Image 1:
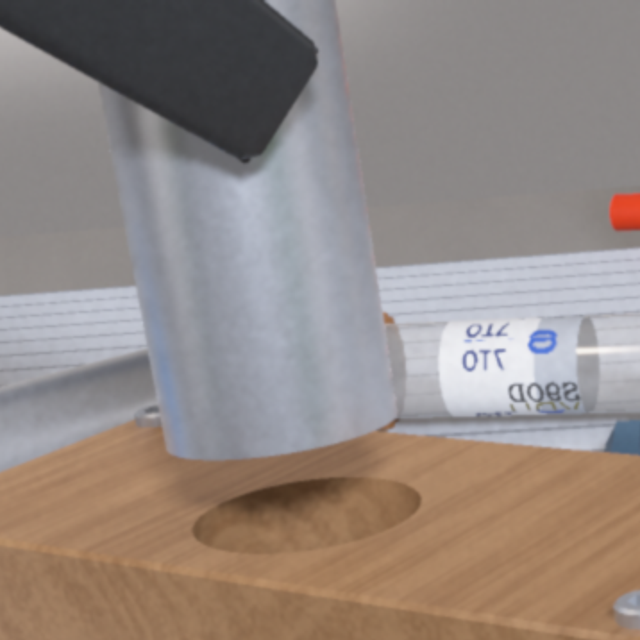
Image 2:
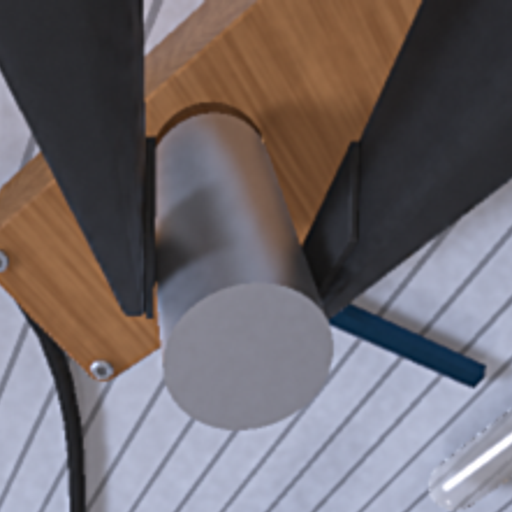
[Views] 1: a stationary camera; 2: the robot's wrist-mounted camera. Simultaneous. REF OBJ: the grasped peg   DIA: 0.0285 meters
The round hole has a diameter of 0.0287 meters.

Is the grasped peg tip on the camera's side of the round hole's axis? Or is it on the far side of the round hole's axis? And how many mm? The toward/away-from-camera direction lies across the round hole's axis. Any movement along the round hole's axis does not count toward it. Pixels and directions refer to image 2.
1.5 mm to the camera's side
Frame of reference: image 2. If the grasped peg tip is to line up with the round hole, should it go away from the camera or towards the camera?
away
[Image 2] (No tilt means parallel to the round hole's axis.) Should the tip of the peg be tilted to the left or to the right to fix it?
The tip should be tilted to the right.
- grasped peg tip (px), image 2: (209, 181)
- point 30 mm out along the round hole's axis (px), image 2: (211, 225)
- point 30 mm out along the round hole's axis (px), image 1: (272, 276)
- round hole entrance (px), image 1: (307, 513)
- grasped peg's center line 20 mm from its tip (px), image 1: (255, 266)
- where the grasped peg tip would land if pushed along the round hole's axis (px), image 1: (295, 515)
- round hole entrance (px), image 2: (207, 168)
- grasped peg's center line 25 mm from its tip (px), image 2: (220, 231)
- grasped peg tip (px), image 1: (282, 428)
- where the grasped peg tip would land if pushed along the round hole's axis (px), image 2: (208, 161)
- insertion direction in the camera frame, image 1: [0.10, 0.94, 0.33]
